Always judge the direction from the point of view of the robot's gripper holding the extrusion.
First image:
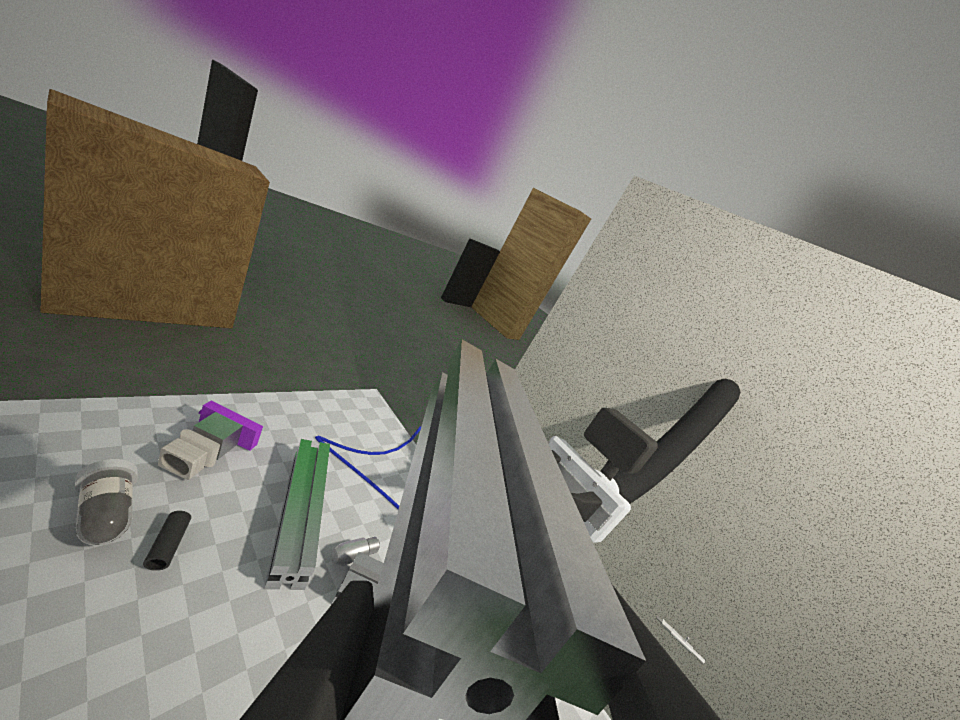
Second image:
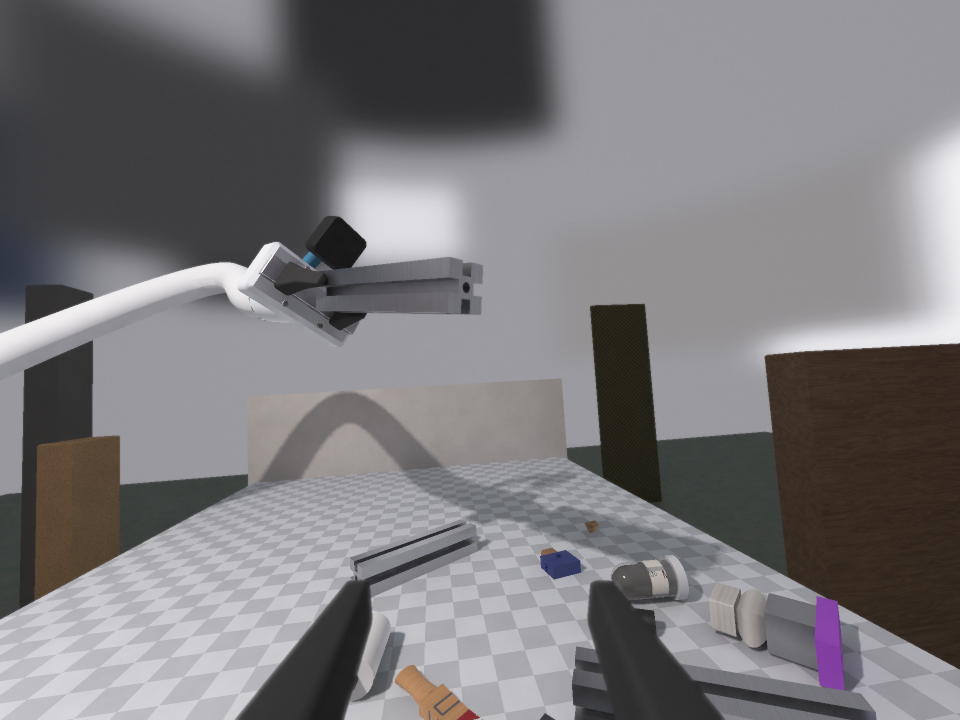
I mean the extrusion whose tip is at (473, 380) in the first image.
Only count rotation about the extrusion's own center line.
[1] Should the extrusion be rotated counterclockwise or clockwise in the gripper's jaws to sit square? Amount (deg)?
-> Counterclockwise, 31°
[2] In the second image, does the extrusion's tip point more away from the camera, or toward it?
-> Toward
